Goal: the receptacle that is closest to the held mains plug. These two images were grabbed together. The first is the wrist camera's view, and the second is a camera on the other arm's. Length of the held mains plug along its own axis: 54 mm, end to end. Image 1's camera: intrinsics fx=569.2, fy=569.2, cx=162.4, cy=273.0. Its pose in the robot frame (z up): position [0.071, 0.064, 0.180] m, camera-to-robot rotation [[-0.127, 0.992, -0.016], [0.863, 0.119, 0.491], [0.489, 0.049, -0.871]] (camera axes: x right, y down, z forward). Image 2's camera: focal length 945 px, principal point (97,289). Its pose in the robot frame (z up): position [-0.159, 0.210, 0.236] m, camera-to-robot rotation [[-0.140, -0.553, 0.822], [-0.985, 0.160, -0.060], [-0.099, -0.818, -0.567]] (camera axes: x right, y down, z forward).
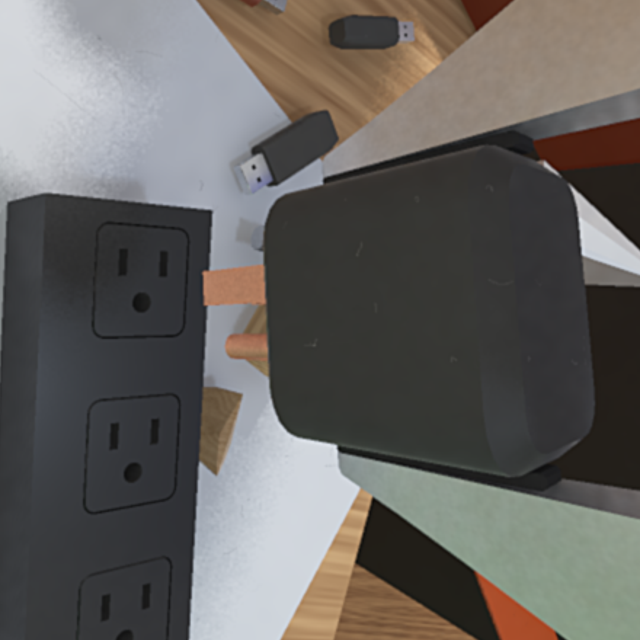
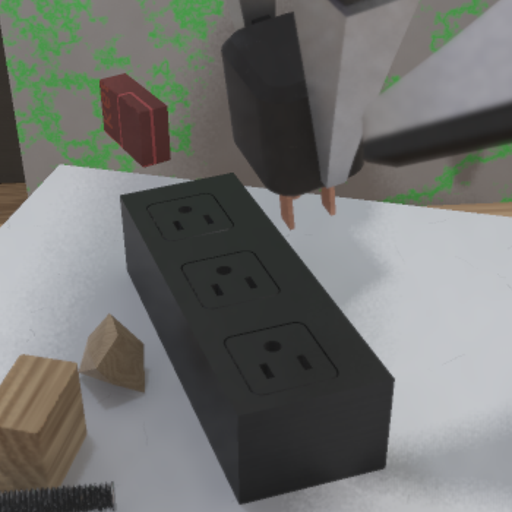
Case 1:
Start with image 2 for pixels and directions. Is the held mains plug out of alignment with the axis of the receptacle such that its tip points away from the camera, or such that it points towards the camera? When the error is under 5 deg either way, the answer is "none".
Away
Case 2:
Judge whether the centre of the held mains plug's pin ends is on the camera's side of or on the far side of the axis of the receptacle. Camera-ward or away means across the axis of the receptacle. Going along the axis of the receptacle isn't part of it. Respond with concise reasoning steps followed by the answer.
Image 2: tip at (301,207), receptacle at (279,357)
Image 1: tip at (230,315), receptacle at (142,281)
Let g be the gap along the axis, d the offset away from image 2's camera, and s the offset to the right in image 2
s ≈ 5.7 mm
In image 2 it looks 44.5 mm out along the axis: 0.78 g + 0.63 d - 0.01 s = 44.5
In image 1 it looks 4.3 mm across the axis (down is positive): 0.95 d - 0.31 s = 4.3
Solving: g = 52.0 mm, d = 6.4 mm
=> Far side
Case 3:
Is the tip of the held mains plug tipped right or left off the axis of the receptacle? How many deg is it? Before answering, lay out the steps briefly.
Tip at (301,207)
50 mm back along its center line: (289,61)
If it were straight, that would be at (305,44)
The difference has a component of 16.2 px left
At about 3.88 px/mm, that's 16.2 / 3.88 = 4.2 mm
Its tail end leans asin(4.2 / 50) = 5° that way, so its tip points right
=> 5 deg right
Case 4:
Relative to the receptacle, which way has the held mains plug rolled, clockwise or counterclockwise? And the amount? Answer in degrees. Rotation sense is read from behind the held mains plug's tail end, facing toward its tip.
1 deg counterclockwise
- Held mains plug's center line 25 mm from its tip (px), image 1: (342,312)
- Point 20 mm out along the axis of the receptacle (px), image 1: (179,286)
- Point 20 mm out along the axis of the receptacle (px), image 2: (280,307)
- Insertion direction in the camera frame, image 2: [0.10, 0.82, 0.57]
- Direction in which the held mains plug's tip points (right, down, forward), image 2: [0.21, 0.70, 0.68]
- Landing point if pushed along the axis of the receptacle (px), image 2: (297,345)
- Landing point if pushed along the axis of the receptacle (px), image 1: (117,293)
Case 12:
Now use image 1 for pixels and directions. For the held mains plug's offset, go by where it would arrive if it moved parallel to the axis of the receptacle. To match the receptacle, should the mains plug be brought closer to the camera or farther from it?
Farther
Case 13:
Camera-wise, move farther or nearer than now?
Farther
